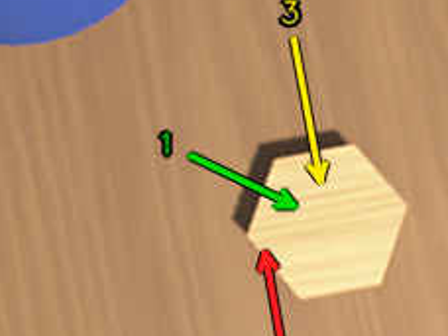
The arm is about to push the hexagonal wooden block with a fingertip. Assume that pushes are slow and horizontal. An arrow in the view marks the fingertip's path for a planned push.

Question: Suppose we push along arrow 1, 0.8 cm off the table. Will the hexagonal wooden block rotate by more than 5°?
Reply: No.
